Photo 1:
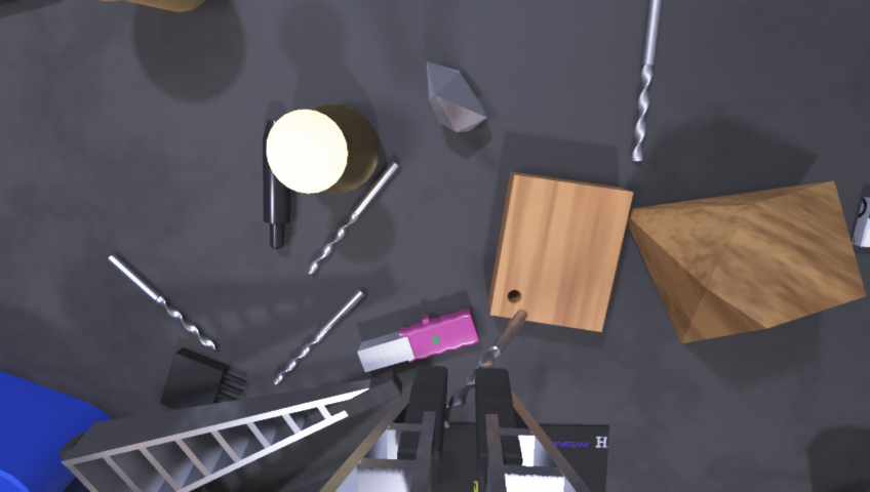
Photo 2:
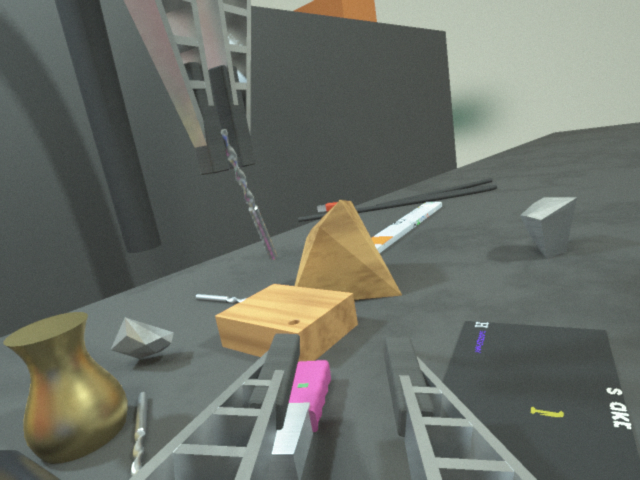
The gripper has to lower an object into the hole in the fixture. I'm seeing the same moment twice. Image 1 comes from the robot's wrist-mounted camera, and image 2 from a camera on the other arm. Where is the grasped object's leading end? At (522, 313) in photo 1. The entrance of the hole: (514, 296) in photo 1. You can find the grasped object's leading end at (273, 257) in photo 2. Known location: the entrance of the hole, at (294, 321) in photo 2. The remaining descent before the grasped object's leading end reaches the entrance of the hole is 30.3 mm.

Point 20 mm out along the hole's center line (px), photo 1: (519, 314)
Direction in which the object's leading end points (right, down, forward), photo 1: [0.45, -0.31, 0.84]
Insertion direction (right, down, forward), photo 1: [0.06, -0.22, 0.97]
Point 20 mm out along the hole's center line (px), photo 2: (285, 279)
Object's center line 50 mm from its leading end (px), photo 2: (230, 154)
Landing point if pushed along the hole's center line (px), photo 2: (286, 321)
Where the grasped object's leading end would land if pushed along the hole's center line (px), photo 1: (514, 286)
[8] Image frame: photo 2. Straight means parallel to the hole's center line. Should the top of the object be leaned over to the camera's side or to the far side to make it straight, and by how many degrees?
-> To the far side, 22.9 degrees.
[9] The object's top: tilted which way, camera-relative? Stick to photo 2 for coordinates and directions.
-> Toward the camera.
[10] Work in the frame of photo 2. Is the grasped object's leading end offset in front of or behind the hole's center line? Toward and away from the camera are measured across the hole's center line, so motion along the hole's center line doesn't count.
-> Behind
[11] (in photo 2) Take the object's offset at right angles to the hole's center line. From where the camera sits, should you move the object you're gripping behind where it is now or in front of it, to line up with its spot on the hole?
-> In front
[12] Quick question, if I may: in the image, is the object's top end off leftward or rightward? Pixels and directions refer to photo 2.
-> It is off 8.6° leftward.
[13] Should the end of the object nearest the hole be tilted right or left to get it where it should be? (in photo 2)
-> left
